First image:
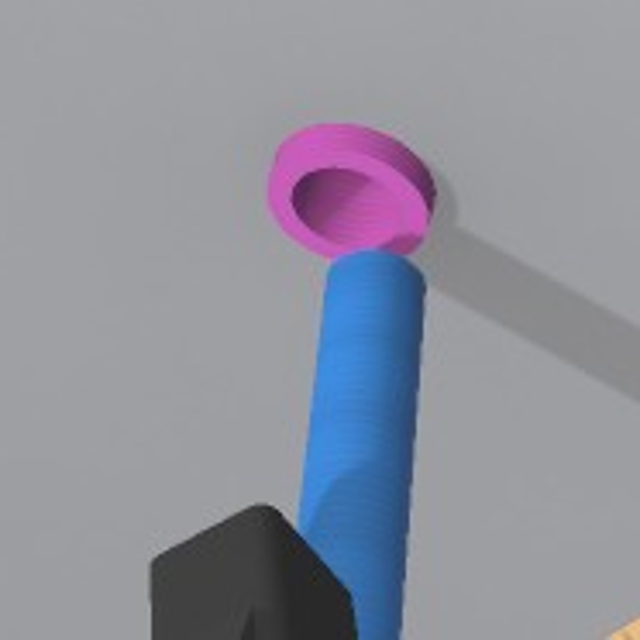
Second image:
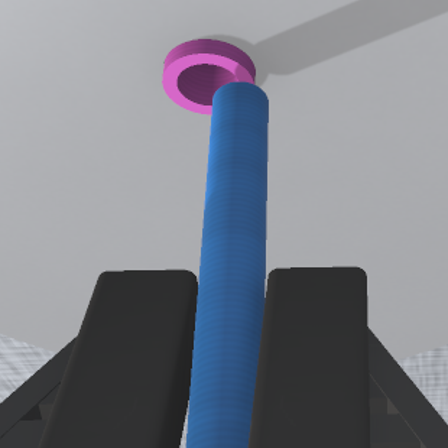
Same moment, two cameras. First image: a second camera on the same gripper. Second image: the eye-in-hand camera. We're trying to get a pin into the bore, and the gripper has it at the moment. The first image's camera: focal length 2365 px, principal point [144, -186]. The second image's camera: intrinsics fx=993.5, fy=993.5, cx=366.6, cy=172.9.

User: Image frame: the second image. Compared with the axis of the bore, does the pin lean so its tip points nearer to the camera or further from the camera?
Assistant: further

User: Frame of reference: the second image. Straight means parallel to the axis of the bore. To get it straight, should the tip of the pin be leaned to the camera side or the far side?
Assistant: Lean it 8° to the camera side.

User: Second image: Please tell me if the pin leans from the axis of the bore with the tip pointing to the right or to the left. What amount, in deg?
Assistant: left, 1°

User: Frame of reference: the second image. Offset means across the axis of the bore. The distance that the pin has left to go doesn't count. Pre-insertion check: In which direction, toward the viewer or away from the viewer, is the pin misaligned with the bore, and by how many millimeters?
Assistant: Toward the viewer, 1.1 mm

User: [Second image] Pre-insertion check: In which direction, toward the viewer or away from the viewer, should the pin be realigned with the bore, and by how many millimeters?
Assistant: Away from the viewer, 1.1 mm
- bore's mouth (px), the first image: [346, 208]
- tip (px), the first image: [376, 280]
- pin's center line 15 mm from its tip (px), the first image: [356, 489]
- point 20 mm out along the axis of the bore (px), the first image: [266, 485]
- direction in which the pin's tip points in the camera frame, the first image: [0.15, -0.59, 0.79]
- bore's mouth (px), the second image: [208, 85]
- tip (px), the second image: [240, 100]
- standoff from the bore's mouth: 2.6 mm
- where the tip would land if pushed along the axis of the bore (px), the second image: [242, 82]
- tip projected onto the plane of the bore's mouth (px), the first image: [385, 247]

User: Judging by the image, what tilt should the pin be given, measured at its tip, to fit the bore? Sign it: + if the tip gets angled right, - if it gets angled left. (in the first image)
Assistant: 7°

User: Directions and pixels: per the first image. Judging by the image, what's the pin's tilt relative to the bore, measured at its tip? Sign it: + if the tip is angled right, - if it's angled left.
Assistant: -7°

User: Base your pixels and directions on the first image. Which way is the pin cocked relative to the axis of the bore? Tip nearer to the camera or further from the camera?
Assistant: further

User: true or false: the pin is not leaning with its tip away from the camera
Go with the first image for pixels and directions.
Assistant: false
